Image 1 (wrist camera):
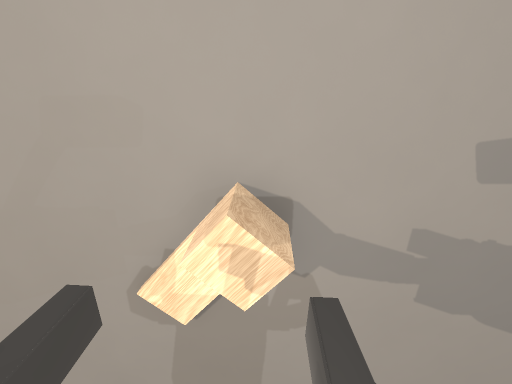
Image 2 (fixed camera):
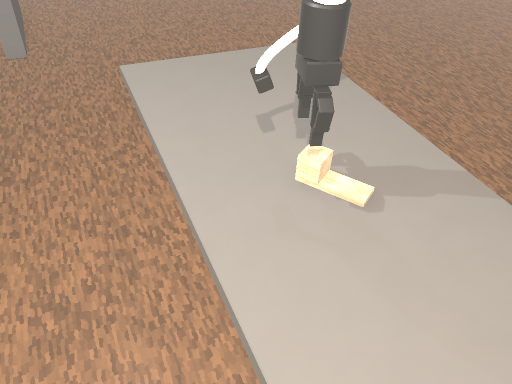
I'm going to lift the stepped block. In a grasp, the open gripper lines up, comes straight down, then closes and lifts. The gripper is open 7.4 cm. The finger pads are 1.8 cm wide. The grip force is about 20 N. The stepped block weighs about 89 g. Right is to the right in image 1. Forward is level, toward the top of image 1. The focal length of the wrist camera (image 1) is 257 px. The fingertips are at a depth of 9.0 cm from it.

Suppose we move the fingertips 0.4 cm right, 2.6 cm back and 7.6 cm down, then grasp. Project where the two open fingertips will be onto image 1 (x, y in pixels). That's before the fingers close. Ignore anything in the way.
(182, 247) and (294, 252)

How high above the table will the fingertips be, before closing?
2.6 cm

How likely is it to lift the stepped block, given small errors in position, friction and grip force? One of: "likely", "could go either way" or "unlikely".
likely
